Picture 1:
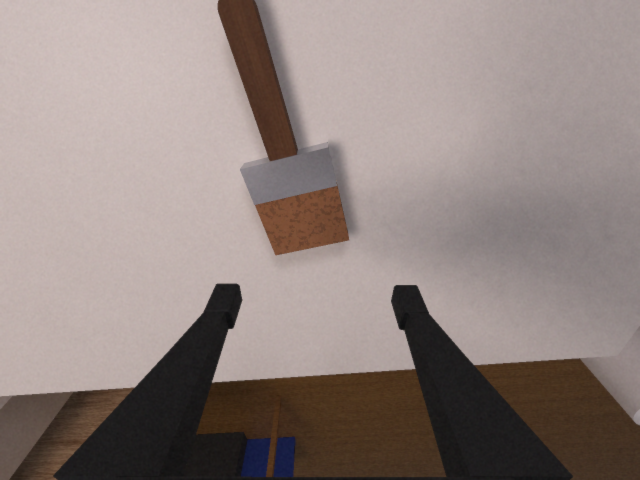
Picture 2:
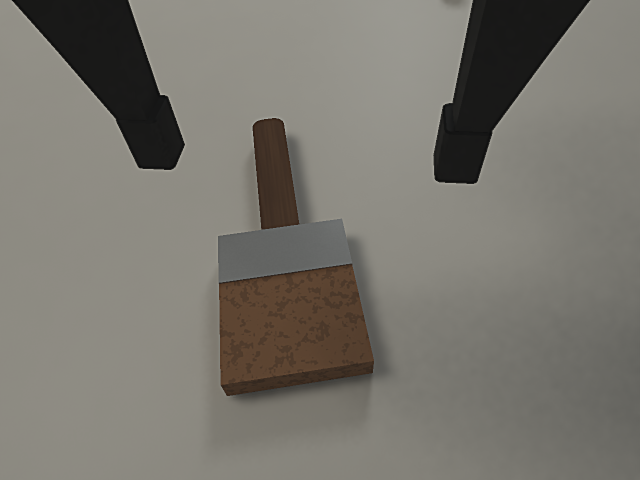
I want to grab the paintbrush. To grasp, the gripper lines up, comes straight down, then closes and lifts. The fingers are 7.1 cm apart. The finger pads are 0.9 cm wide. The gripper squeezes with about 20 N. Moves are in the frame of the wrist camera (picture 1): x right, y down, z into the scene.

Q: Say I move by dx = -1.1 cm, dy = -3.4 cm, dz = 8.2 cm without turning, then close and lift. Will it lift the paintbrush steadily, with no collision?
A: Yes.

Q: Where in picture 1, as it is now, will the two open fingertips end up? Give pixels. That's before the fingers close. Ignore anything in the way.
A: (256, 228) and (350, 229)

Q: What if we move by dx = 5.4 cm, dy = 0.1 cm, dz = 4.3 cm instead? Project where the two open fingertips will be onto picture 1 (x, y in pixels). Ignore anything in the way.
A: (348, 281) and (461, 282)

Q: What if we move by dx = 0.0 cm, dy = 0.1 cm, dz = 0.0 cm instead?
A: (241, 293) and (392, 295)

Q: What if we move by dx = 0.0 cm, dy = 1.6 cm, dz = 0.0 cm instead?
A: (241, 326) and (392, 327)

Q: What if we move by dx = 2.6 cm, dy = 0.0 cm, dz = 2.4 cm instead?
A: (300, 284) and (427, 285)

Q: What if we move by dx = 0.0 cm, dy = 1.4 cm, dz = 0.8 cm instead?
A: (245, 317) and (388, 318)

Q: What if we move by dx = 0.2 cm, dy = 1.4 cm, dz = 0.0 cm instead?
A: (245, 322) and (396, 323)

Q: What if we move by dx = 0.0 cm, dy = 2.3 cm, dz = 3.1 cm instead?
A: (255, 322) and (378, 323)

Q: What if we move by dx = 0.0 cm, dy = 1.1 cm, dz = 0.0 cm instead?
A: (241, 315) and (392, 315)
